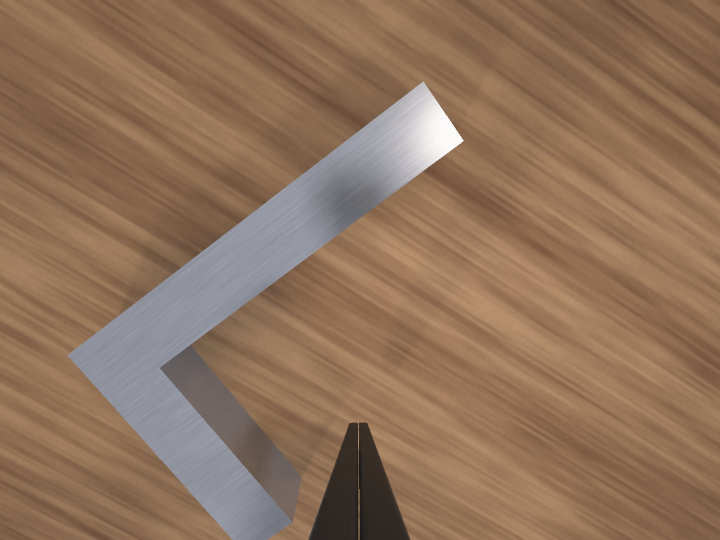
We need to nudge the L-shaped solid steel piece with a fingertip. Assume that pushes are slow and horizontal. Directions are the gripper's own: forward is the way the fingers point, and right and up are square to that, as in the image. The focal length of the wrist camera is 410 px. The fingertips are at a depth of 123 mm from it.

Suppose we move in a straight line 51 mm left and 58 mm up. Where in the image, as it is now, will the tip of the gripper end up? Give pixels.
(173, 238)

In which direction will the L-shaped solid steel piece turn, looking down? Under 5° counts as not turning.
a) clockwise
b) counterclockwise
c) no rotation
c

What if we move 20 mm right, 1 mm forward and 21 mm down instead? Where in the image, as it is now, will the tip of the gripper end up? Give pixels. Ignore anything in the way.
(423, 493)

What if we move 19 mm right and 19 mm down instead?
(420, 488)

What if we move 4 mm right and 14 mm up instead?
(373, 387)
